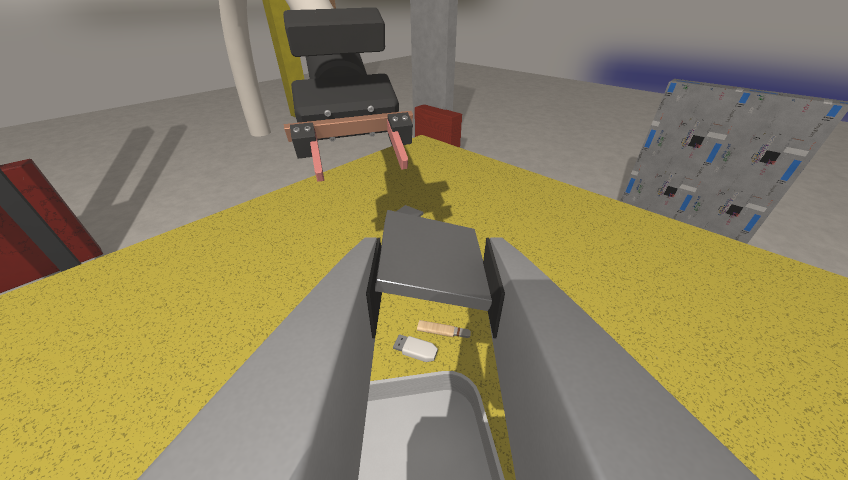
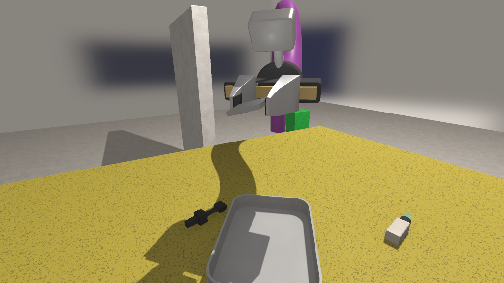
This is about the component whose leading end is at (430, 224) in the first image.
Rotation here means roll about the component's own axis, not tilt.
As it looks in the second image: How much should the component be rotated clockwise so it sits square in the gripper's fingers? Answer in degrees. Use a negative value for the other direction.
15
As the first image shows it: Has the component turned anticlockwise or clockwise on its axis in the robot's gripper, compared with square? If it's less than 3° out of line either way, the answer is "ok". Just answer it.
clockwise
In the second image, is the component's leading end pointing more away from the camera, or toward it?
toward
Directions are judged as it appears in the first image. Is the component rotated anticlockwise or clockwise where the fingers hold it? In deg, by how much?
15° clockwise
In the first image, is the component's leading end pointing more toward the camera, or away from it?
away
